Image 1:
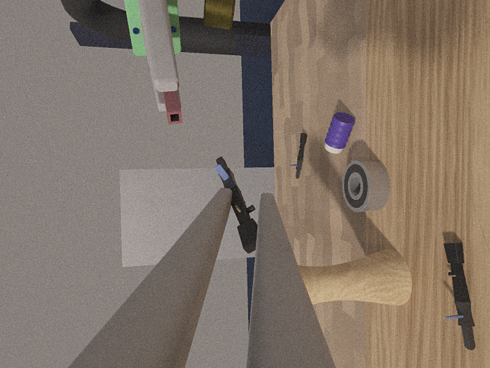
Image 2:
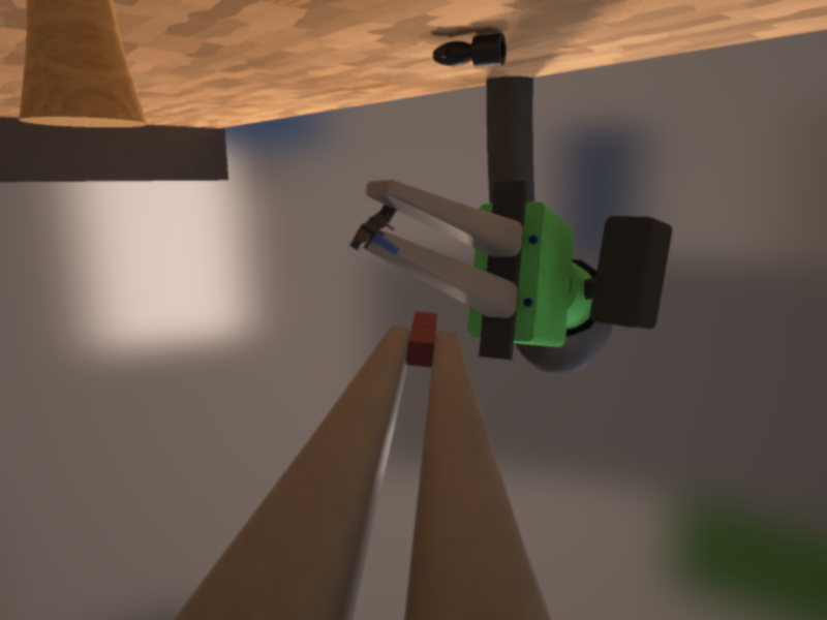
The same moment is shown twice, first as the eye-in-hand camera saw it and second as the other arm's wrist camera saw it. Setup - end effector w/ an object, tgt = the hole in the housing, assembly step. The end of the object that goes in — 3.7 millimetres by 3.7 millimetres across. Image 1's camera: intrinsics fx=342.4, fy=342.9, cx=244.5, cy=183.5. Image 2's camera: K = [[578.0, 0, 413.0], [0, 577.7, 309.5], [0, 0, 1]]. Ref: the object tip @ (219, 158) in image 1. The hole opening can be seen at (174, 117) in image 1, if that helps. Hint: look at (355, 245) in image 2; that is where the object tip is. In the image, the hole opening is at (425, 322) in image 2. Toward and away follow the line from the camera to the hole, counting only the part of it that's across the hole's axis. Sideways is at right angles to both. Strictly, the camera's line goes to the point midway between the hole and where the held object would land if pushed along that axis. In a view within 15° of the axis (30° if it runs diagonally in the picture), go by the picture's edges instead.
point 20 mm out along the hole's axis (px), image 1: (179, 143)
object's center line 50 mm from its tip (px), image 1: (248, 230)
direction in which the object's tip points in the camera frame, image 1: [-0.30, -0.65, 0.70]
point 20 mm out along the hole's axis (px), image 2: (428, 304)
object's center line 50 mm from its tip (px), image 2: (384, 215)
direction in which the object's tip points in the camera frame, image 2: [-0.13, 0.33, -0.93]
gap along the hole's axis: 6.5 mm
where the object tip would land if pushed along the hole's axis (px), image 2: (351, 249)
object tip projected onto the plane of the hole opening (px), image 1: (217, 150)
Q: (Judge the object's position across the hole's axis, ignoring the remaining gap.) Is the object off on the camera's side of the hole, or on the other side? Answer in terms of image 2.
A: the camera's side
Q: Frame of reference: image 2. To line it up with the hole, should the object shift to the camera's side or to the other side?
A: the other side
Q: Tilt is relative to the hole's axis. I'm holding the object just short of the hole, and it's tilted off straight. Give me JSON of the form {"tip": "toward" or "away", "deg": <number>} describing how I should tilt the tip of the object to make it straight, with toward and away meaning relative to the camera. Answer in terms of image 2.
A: {"tip": "toward", "deg": 4}
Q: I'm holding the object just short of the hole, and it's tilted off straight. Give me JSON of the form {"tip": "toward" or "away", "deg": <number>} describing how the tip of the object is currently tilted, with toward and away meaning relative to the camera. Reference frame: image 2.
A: {"tip": "away", "deg": 4}
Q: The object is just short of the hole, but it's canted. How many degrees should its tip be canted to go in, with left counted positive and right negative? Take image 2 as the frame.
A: -2°
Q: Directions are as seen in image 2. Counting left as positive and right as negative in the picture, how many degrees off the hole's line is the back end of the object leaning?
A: -2°
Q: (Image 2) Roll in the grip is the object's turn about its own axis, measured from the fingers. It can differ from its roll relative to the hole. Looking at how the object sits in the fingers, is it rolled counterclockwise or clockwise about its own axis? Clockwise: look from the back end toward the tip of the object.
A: counterclockwise
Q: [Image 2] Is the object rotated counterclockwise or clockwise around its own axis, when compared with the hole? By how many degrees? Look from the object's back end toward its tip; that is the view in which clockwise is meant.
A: counterclockwise, 29 degrees
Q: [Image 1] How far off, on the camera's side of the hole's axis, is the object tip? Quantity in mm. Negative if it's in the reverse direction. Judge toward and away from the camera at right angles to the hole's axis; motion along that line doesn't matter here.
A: -26.3
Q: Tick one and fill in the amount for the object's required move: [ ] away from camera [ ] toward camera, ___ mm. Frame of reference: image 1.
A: Toward camera, 26.3 mm
